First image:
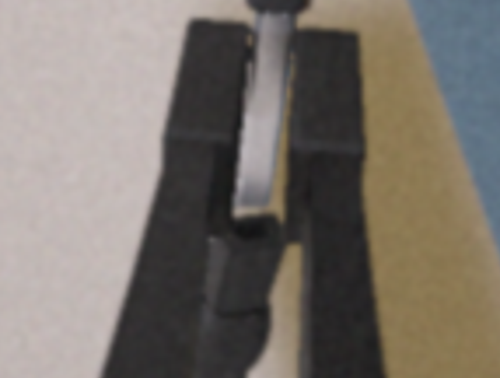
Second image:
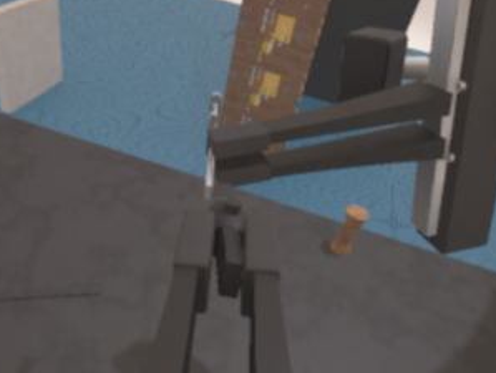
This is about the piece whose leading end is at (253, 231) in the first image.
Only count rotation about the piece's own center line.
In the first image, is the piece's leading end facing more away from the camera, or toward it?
toward

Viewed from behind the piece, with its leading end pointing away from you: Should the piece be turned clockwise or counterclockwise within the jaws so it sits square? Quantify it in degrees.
counterclockwise, 9 degrees

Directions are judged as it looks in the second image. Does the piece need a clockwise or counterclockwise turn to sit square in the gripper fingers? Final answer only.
counterclockwise

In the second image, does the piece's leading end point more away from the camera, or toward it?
away
